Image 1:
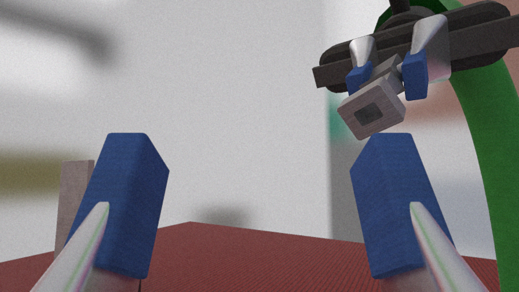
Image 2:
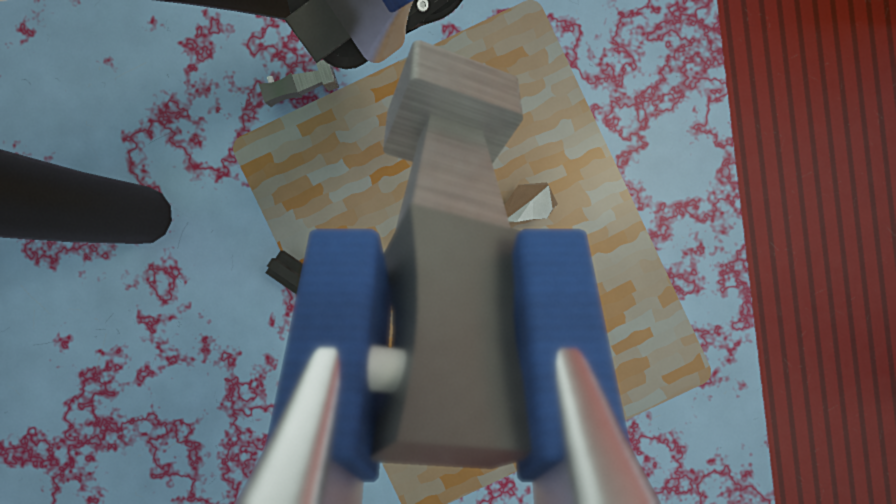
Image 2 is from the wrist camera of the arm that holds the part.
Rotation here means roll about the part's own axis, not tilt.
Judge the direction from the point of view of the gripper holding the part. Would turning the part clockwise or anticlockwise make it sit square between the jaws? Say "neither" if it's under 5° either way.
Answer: anticlockwise
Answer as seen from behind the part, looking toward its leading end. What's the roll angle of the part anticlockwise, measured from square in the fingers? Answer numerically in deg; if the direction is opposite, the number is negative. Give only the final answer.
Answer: -22
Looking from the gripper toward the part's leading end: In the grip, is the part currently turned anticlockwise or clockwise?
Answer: clockwise
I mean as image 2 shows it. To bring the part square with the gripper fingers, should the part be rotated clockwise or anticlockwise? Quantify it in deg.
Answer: anticlockwise, 22°
